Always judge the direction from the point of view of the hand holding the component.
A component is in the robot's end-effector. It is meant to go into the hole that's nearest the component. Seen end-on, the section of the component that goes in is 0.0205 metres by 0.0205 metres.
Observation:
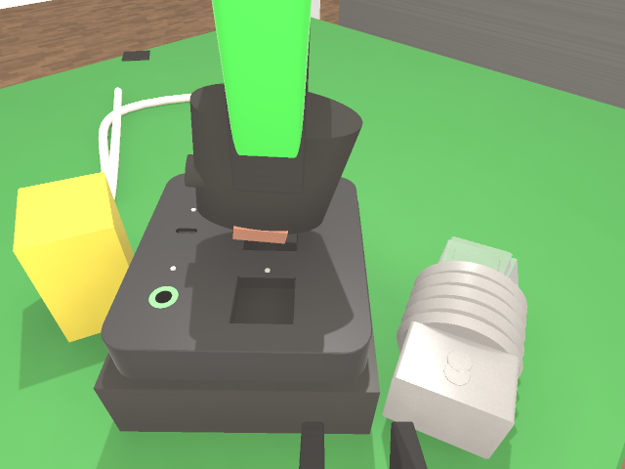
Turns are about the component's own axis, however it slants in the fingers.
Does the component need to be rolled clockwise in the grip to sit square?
Yes
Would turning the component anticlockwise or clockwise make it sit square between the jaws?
Clockwise
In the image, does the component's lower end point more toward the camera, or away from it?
Away
